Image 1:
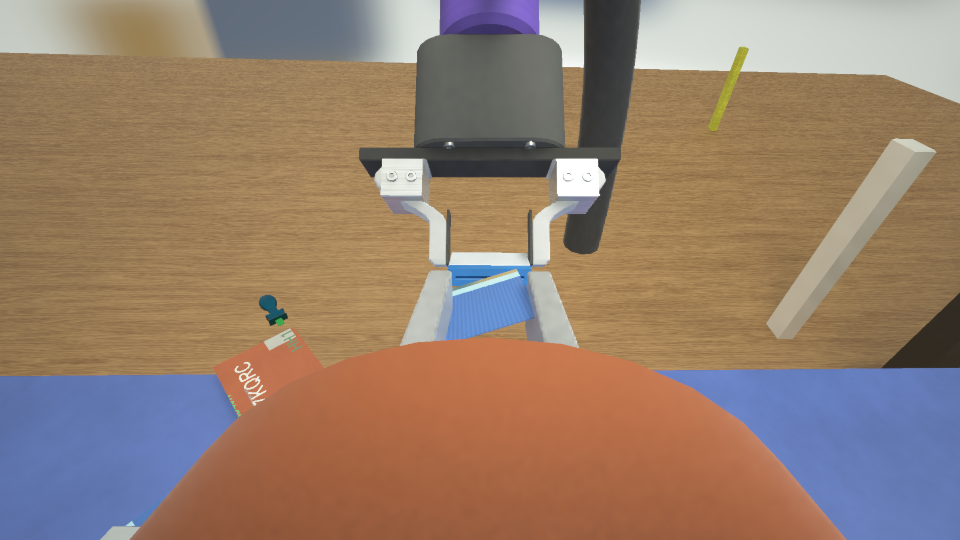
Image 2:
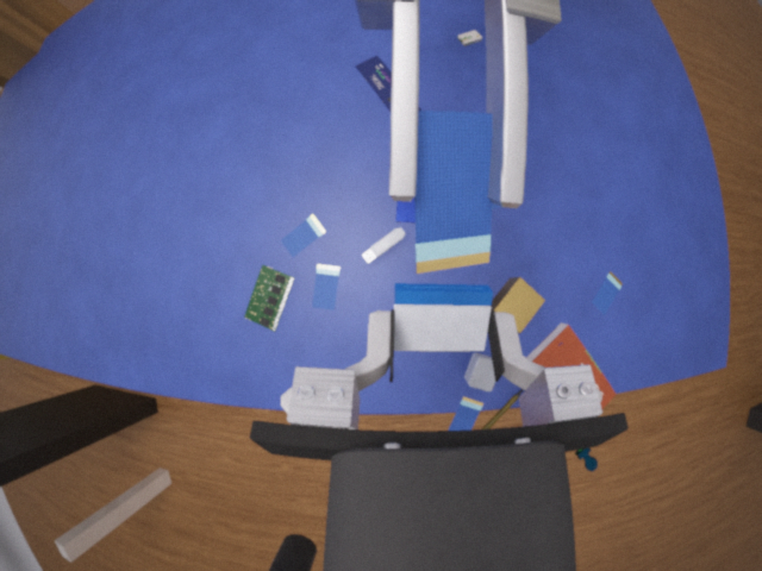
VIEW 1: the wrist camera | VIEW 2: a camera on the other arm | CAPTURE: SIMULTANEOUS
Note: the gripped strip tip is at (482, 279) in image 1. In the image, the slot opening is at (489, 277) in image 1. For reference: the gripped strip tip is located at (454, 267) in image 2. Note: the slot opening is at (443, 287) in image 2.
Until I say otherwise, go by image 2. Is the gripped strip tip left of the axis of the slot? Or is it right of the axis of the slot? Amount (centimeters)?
0.3 cm right
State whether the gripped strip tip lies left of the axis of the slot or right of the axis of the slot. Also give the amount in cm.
0.3 cm right
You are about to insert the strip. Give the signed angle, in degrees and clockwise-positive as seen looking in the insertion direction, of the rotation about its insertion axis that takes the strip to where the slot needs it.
+17°
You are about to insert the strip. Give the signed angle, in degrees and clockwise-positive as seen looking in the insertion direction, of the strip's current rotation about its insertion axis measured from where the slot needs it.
-17°
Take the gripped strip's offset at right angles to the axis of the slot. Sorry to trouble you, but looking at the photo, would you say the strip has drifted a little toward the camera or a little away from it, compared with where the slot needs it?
toward
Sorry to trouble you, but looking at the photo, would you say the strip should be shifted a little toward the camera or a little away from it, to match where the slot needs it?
away
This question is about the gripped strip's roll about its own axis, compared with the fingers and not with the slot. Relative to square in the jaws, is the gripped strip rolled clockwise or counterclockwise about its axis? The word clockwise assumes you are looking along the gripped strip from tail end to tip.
counterclockwise
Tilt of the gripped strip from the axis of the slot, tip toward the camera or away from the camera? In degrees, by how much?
5° away
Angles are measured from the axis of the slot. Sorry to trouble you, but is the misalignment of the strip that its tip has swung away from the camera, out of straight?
Yes
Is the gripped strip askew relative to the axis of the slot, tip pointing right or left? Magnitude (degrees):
3° right
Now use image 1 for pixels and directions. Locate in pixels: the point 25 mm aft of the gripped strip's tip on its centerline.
(487, 300)
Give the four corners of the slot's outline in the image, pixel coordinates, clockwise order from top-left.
(456, 276), (522, 276), (522, 278), (456, 278)
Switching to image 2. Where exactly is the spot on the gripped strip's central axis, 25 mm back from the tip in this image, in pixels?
(455, 193)
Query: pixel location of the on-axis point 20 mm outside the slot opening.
(447, 231)
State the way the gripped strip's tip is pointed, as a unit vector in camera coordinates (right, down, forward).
[0.06, 0.90, 0.42]
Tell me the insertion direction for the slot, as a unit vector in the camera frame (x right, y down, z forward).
[-0.01, 0.94, 0.35]
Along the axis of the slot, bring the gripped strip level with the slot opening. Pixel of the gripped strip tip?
(452, 290)
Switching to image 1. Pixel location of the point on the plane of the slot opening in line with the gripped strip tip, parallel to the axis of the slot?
(482, 272)
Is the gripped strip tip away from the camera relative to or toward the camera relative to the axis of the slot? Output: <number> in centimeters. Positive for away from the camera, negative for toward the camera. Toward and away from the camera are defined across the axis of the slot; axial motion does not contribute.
-0.2
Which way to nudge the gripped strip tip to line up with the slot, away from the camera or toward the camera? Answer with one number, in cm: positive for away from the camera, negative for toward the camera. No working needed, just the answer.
0.2
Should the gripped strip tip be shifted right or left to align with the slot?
right
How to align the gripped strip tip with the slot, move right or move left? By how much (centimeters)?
0.3 cm right
